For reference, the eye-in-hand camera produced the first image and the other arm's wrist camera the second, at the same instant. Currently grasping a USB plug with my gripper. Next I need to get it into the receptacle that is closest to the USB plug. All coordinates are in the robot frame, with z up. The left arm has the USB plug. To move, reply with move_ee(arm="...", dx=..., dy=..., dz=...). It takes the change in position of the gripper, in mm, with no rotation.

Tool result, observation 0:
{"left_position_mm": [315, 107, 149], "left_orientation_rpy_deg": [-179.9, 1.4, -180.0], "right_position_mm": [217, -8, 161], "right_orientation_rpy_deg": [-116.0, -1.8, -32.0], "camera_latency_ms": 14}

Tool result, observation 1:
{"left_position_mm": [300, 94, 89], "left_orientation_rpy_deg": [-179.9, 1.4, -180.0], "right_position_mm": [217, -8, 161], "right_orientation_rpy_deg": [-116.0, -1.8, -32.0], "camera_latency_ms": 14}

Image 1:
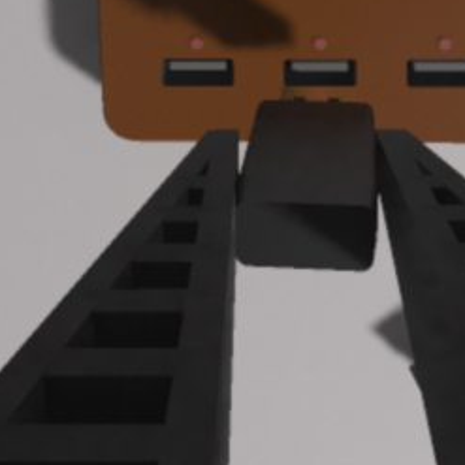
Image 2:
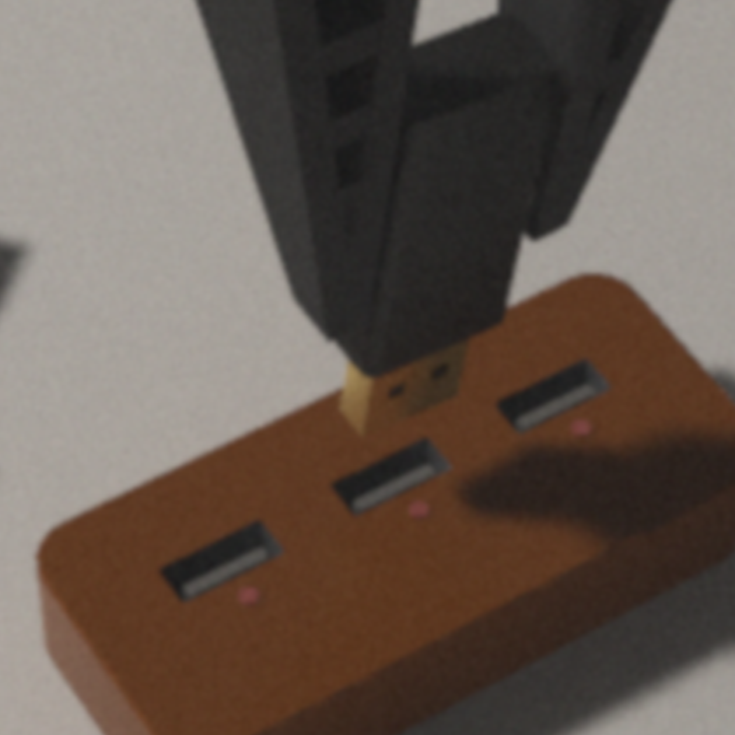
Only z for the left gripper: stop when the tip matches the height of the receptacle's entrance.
move_ee(arm="left", dx=0, dy=0, dz=-11)

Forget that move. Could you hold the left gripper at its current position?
move_ee(arm="left", dx=0, dy=0, dz=0)
